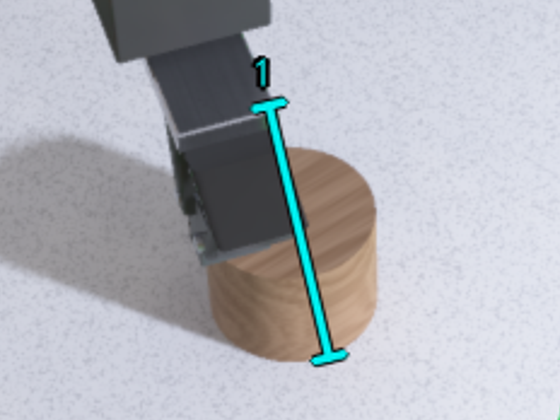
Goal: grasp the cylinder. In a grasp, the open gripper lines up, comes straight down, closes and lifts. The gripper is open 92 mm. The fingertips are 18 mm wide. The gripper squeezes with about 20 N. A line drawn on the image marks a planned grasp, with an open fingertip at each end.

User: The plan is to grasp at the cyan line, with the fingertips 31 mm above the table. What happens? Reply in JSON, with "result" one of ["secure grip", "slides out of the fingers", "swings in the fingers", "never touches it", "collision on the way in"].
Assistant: {"result": "secure grip"}
